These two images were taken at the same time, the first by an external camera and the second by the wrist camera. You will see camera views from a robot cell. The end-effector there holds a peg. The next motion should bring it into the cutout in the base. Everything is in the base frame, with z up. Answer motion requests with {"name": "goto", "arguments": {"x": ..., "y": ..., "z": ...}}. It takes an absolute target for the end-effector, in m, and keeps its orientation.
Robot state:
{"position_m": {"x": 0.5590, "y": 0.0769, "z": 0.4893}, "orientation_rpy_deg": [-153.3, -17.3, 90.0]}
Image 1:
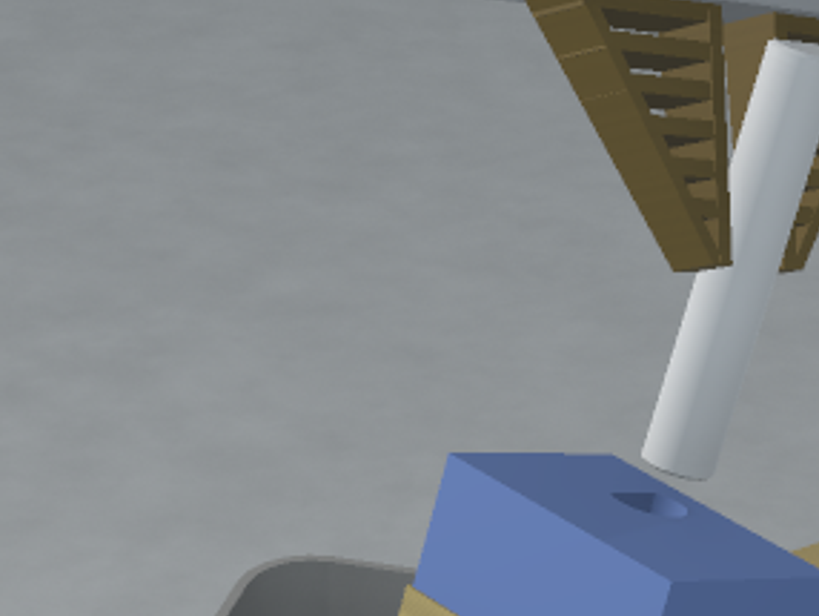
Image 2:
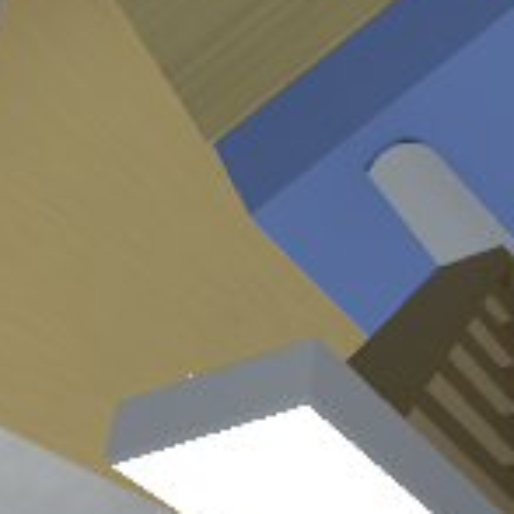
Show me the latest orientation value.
[-153.3, -17.3, 90.0]
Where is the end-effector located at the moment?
{"x": 0.5590, "y": 0.0769, "z": 0.4893}
